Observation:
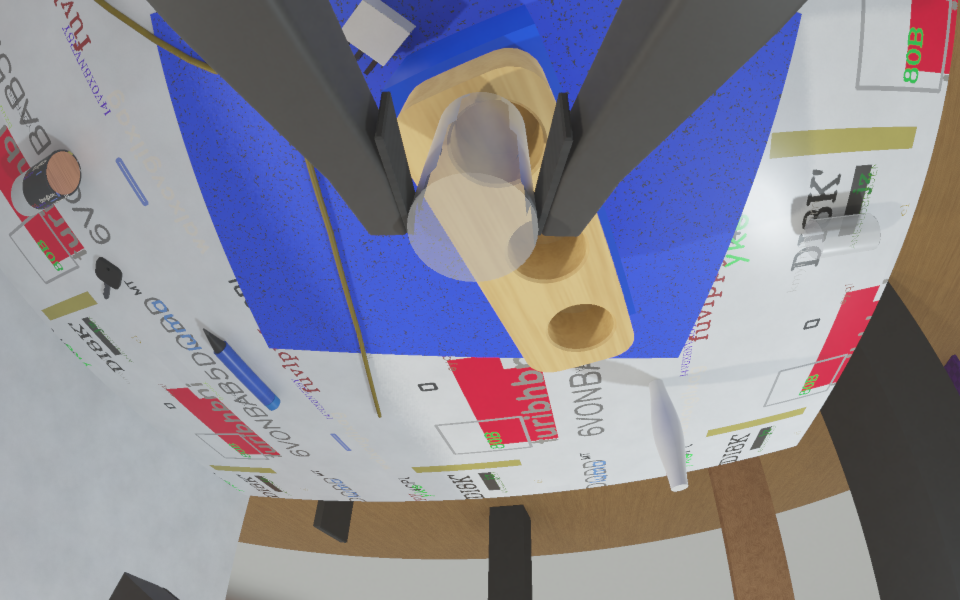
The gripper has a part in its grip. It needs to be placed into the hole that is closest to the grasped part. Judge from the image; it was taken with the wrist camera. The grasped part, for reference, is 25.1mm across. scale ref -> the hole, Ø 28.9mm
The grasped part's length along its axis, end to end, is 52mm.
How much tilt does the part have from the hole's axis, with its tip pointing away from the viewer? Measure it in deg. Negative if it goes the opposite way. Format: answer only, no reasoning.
2

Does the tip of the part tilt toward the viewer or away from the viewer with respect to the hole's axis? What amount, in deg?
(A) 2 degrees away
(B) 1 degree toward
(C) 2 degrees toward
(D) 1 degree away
A

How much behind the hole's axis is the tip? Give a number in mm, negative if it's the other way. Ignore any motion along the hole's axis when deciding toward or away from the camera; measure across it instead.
-6.6

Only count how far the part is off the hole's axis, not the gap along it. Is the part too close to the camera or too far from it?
Too close

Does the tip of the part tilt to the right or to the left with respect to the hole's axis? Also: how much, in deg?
1 degree right

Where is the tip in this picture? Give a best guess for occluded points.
(481, 132)

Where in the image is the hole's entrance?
(497, 144)

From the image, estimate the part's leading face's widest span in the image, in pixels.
78

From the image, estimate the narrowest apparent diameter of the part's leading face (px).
71

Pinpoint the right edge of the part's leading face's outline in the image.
(520, 133)

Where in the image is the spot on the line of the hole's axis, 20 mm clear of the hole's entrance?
(497, 175)

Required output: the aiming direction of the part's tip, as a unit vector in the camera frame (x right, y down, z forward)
[0.03, -0.67, 0.74]

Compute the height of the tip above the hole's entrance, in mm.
5.6

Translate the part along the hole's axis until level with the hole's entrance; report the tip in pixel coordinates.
(482, 124)
